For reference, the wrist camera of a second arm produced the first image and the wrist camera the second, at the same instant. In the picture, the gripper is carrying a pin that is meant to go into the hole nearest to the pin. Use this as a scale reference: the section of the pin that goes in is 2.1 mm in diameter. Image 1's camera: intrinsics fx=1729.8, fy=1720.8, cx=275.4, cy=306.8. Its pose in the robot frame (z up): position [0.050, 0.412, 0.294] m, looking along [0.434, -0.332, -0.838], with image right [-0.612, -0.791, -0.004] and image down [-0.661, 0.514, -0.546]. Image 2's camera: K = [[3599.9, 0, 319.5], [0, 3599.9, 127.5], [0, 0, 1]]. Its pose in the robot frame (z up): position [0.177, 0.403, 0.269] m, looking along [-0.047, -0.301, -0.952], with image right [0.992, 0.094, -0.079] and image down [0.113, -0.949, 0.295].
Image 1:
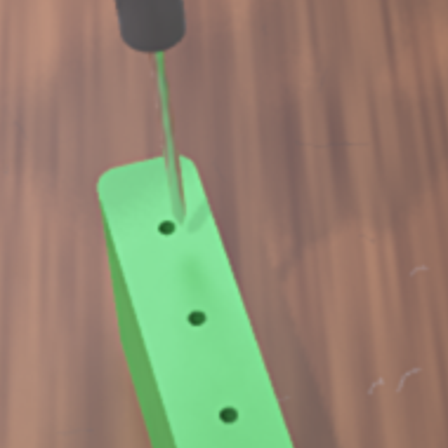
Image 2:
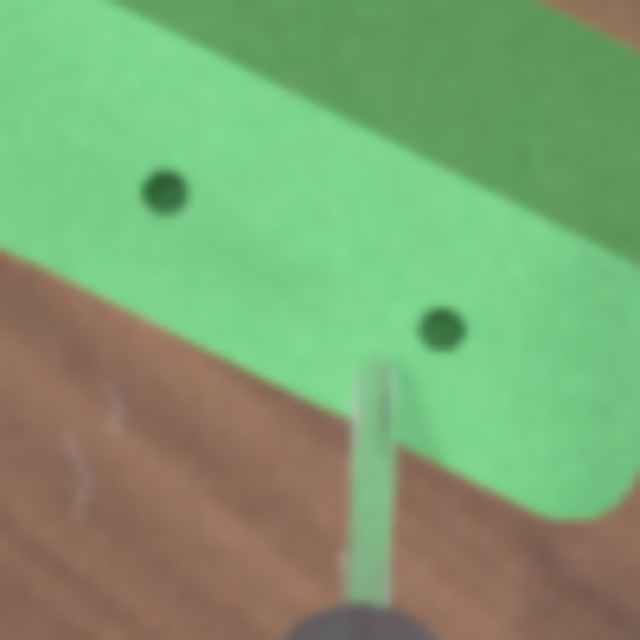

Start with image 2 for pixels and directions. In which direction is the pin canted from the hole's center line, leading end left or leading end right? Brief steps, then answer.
Leading end at (376, 355)
30 mm back along its center line: (365, 594)
If it were straight, that would be at (333, 598)
The difference has a component of 31.2 px right
At about 22.83 px/mm, that's 31.2 / 22.83 = 1.4 mm
Its tail end leans asin(1.4 / 30) = 3° that way, so its leading end points left
=> Left
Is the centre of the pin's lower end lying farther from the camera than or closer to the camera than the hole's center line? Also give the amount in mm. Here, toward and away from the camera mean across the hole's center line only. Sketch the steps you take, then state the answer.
Image 2: leading end at (376, 355), hole at (441, 330)
Image 1: leading end at (181, 225), hole at (167, 227)
Let g be the gap along the axis, d the offset away from image 2's camera, and s the offset to the right in image 2
s ≈ -3.2 mm
In image 2 it looks 1.7 mm out along the axis: 0.35 g + 0.94 d + 0.02 s = 1.7
In image 1 it looks 0.1 mm out along the axis: 0.59 g + 0.39 d + 0.71 s = 0.1
Solving: g = 3.7 mm, d = 0.5 mm
=> 0.5 mm farther
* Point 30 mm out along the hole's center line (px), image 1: (154, 93)
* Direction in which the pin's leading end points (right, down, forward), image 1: [0.04, 0.57, 0.82]
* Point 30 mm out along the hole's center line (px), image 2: (410, 563)
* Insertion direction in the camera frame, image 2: [0.08, -0.29, 0.95]
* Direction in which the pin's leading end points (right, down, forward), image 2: [0.03, -0.29, 0.96]
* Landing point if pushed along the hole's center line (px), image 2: (381, 330)
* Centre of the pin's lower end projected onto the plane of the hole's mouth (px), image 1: (182, 240)
